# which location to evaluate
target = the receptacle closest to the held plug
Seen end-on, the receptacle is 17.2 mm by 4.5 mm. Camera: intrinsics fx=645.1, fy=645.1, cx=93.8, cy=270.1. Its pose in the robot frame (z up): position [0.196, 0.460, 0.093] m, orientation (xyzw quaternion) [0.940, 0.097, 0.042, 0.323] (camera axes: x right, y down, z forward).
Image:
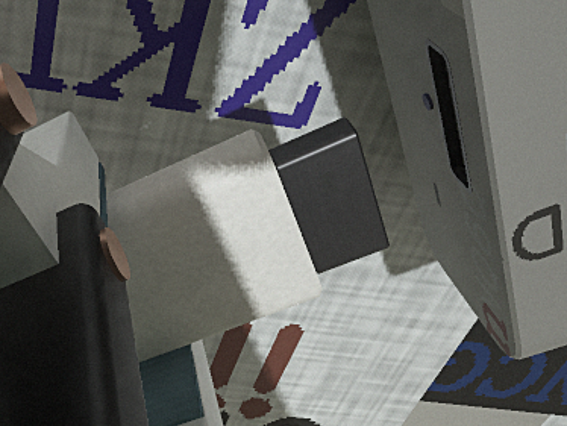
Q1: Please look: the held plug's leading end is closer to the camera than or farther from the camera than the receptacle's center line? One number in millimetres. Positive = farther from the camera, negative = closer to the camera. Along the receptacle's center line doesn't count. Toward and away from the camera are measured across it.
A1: -2.1

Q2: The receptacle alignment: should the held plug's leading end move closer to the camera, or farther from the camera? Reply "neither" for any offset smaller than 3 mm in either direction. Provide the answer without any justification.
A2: neither

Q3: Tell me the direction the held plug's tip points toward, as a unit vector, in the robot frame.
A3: [0.77, 0.63, 0.00]

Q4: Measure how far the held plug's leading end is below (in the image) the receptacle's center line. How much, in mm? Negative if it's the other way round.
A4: 3.2

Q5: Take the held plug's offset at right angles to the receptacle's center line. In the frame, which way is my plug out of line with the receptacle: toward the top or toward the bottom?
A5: bottom

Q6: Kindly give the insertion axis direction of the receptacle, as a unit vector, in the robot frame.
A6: [0.77, 0.63, 0.00]

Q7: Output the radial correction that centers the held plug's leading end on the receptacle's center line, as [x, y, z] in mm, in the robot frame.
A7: [-0.8, 1.0, -3.6]

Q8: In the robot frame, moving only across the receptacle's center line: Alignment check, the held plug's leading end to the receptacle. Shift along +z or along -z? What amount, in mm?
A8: -z, 3.6 mm

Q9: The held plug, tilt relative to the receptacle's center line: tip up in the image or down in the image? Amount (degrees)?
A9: 0°

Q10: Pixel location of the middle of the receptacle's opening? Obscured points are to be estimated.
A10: x=449, y=119

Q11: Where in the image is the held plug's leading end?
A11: x=369, y=184

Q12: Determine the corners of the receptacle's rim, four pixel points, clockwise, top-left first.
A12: x=427, y=42, x=446, y=58, x=470, y=191, x=452, y=171

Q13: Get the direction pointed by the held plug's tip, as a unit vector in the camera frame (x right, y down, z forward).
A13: [0.89, -0.37, -0.27]

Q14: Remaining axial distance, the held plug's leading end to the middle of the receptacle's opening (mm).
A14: 10.3 mm

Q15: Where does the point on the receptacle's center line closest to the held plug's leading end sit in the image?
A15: x=355, y=159

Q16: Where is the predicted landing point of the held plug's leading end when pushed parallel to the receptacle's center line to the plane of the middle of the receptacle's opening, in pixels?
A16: x=466, y=145
